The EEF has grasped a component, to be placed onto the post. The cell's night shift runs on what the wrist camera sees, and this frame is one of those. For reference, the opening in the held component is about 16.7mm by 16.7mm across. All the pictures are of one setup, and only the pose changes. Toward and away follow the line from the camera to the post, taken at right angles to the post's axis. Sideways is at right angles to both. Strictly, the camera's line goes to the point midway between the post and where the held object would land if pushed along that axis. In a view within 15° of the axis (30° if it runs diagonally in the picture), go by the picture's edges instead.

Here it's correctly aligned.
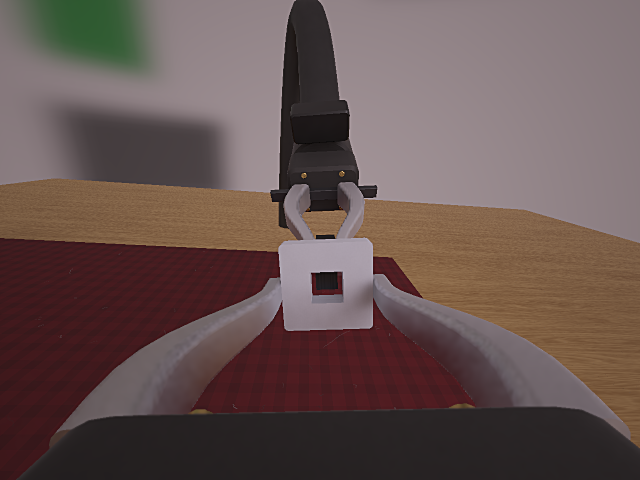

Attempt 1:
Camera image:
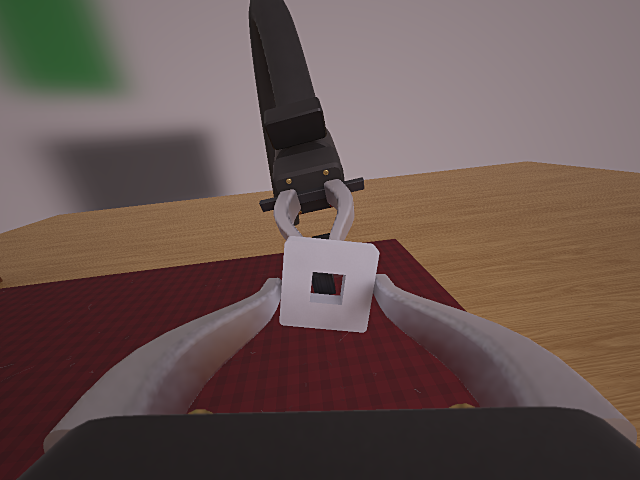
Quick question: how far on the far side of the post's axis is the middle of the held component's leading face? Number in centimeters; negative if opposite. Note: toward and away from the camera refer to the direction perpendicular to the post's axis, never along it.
-0.52
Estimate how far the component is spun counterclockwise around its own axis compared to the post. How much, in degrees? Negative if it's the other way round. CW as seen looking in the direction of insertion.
-18.3

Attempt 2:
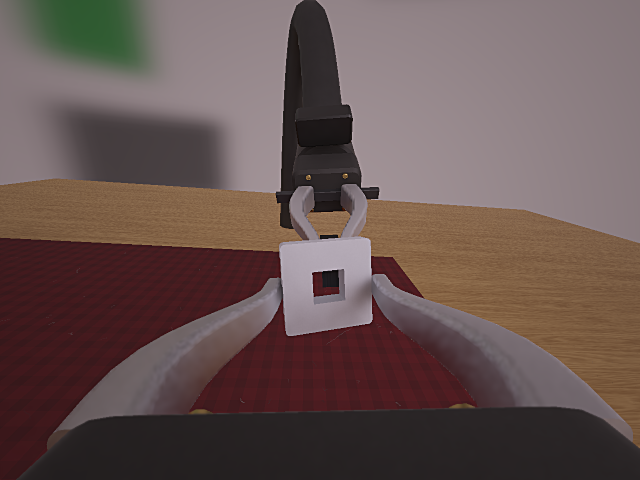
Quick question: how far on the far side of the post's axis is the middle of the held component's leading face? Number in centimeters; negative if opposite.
-0.14
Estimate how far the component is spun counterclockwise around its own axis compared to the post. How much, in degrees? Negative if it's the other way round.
0.0

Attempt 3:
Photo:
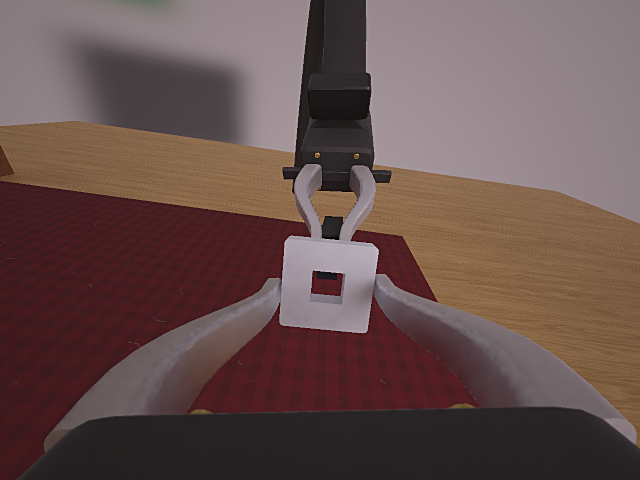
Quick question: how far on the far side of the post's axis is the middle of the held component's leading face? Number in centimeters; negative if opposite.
0.12
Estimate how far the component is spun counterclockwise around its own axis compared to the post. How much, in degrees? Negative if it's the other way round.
-3.3

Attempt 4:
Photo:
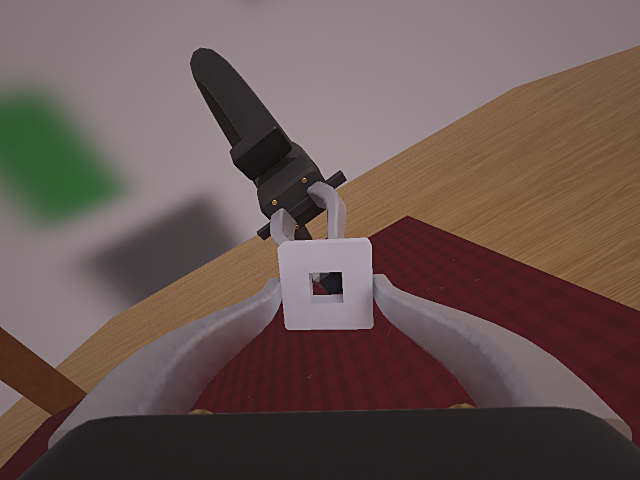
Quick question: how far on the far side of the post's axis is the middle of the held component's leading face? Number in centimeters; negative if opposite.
-0.32
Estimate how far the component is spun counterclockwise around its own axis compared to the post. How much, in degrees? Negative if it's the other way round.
-32.2

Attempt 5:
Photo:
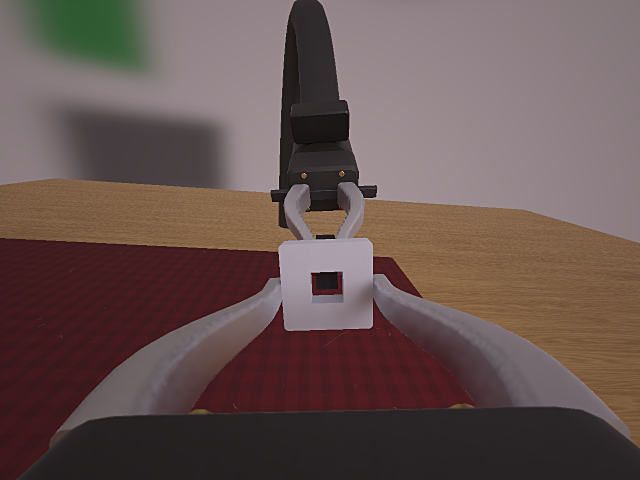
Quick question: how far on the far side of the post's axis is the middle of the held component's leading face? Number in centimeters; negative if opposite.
0.00
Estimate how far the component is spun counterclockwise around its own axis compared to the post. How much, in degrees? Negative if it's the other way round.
0.0

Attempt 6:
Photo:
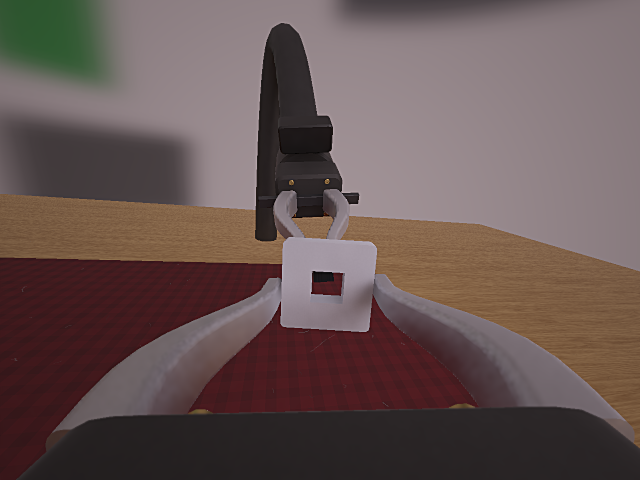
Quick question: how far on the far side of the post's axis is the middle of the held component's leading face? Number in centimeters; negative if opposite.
0.17
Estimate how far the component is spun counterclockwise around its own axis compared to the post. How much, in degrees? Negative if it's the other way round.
-5.8

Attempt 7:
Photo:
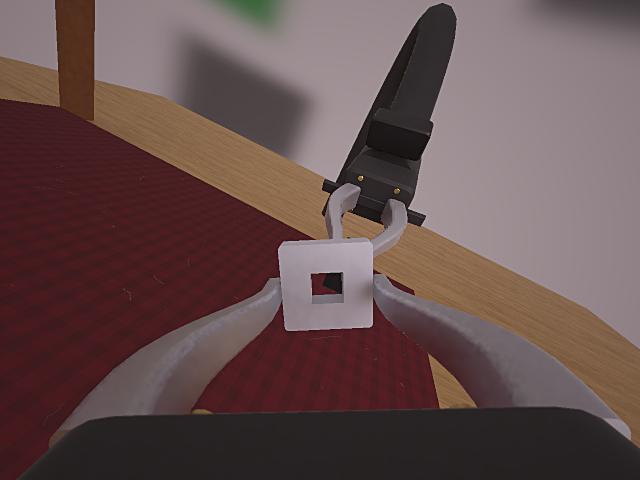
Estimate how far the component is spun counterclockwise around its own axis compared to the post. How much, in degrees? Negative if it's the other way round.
22.5
